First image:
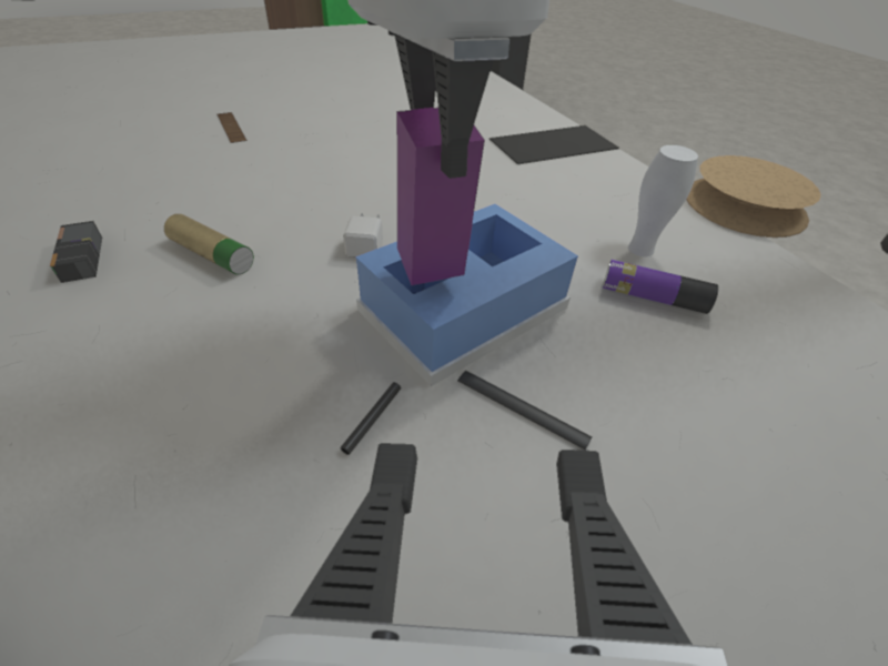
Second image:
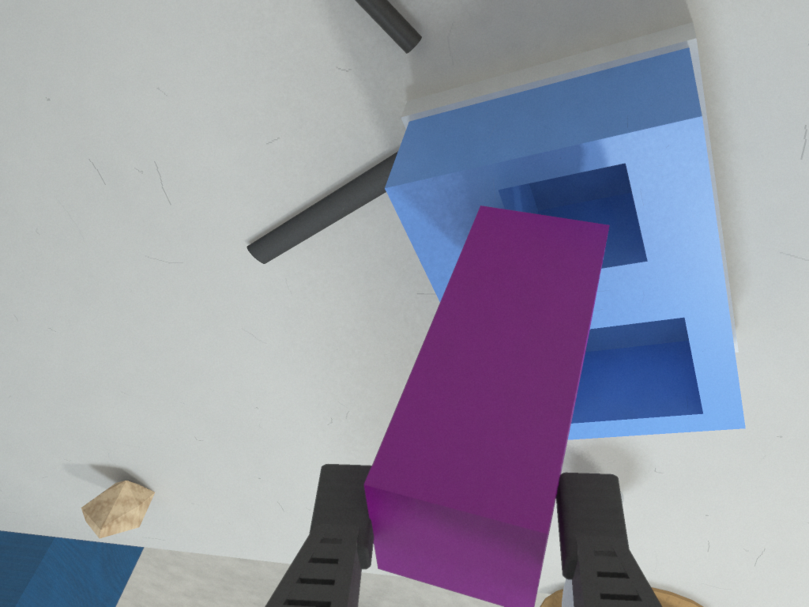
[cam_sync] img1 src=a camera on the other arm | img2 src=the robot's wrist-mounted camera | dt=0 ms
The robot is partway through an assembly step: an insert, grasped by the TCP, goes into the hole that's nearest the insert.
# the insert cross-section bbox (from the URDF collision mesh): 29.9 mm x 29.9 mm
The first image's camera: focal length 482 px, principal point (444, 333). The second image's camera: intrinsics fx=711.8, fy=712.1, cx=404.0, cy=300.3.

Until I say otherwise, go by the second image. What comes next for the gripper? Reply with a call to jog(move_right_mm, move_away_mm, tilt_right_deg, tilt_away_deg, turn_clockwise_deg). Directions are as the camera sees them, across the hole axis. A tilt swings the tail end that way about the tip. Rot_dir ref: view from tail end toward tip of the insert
jog(8.1, -3.1, 7, 1, -19)
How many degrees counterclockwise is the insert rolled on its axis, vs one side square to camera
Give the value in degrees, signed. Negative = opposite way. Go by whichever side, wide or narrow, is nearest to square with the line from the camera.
8
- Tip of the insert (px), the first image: (430, 261)
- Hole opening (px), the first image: (419, 271)
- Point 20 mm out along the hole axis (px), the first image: (420, 241)
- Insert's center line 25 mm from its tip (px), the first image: (432, 225)
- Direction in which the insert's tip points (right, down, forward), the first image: [-0.08, 0.62, 0.78]
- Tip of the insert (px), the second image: (538, 263)
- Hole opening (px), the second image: (574, 226)
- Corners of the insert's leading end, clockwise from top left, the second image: (480, 205), (609, 225), (592, 318), (477, 296)
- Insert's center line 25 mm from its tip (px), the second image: (517, 335)
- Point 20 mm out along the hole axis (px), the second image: (571, 279)
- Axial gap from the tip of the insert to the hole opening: 11.6 mm
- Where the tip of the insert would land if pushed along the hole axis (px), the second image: (541, 234)
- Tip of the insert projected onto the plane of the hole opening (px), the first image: (429, 278)
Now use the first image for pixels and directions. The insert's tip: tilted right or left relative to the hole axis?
Left
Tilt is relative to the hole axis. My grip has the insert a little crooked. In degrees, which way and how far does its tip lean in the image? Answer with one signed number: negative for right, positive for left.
2°
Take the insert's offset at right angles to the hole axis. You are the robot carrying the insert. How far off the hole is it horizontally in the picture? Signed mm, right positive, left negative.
+5.7 mm
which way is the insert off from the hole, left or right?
right
